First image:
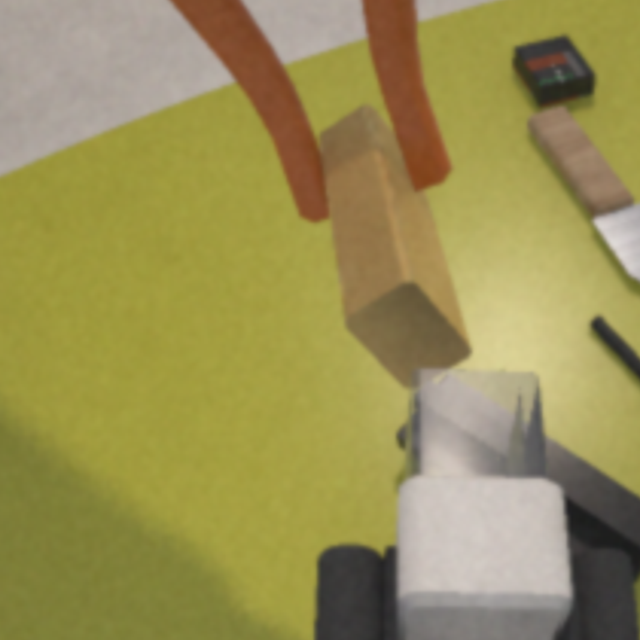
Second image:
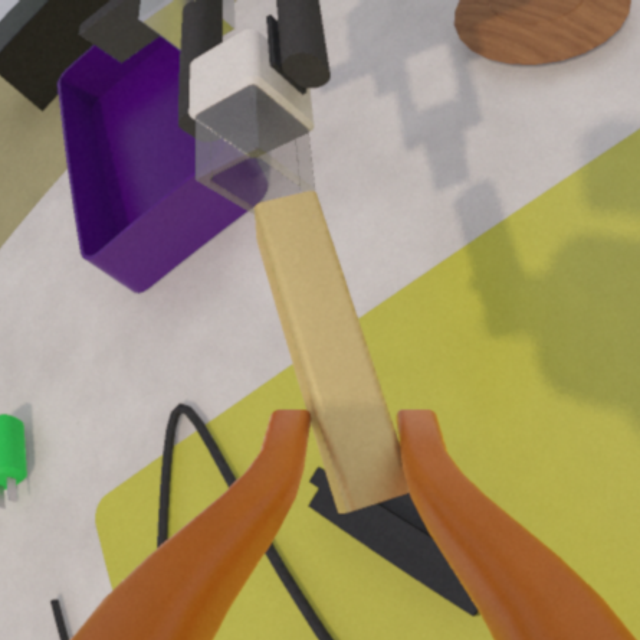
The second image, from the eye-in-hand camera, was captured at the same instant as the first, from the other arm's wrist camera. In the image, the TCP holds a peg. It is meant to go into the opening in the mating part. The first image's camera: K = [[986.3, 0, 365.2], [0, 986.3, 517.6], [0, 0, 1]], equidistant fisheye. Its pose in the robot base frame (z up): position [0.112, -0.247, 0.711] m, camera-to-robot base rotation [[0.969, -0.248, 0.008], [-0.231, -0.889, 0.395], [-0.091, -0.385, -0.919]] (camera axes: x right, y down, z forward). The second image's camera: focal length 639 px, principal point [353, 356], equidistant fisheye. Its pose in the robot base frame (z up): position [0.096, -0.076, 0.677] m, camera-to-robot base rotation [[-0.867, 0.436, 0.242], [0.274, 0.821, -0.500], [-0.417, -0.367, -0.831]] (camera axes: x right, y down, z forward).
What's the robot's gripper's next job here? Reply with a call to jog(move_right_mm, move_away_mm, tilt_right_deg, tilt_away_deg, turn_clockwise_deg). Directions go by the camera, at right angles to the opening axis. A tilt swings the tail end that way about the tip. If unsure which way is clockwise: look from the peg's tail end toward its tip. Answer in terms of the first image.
jog(8.3, 3.5, 8, -8, -35)
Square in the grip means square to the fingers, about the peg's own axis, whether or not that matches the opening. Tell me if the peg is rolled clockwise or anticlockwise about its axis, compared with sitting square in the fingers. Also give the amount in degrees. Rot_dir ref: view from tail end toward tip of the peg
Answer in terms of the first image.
7° clockwise
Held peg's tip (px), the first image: [409, 337]
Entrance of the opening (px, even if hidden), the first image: [468, 420]
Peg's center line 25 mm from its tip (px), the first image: [389, 246]
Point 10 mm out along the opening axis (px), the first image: [465, 367]
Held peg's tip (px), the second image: [285, 217]
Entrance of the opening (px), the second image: [257, 185]
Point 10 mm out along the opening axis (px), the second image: [259, 224]
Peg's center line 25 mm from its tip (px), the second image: [320, 330]
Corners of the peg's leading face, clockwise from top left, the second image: [253, 204], [317, 189], [312, 230], [256, 244]
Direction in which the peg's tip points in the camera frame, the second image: [-0.30, -0.93, 0.21]
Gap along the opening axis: 13 mm
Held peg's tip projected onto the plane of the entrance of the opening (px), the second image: [280, 165]
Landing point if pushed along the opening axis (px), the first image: [410, 406]
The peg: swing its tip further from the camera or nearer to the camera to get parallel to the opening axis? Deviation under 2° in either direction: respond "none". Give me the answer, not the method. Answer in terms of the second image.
Further
